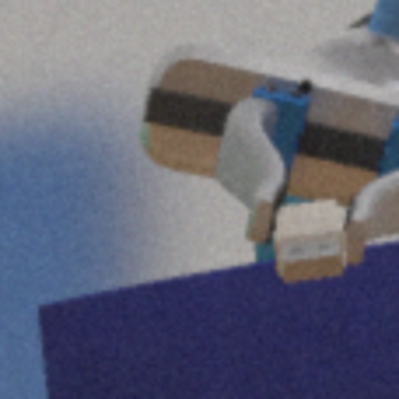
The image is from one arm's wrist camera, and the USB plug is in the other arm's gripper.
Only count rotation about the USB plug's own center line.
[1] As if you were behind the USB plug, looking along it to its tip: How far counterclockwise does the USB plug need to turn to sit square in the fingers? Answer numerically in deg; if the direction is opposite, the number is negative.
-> 18.5
